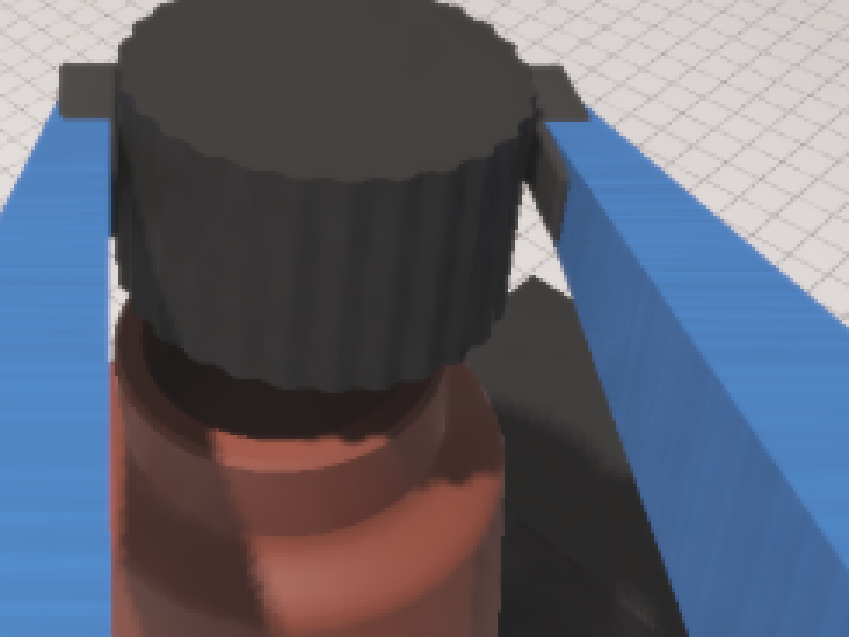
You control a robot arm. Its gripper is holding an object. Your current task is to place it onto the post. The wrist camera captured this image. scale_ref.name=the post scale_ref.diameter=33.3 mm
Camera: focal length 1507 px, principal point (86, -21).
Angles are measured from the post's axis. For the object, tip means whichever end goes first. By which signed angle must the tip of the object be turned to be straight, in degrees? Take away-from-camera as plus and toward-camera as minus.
+7°

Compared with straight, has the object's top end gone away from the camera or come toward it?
Away

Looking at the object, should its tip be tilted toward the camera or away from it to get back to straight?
away

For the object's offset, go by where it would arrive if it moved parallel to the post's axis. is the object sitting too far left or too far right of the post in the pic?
too far right

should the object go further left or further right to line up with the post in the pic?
further left

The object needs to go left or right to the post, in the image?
Left

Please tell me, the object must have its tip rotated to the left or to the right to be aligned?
To the right.

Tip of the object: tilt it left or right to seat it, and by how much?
Right by 6°

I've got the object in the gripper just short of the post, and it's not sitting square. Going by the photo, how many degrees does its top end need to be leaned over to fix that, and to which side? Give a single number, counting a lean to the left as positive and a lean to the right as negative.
6°

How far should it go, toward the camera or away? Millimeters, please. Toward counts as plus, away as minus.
+2.4 mm

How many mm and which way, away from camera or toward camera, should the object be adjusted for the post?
2.4 mm toward the camera.
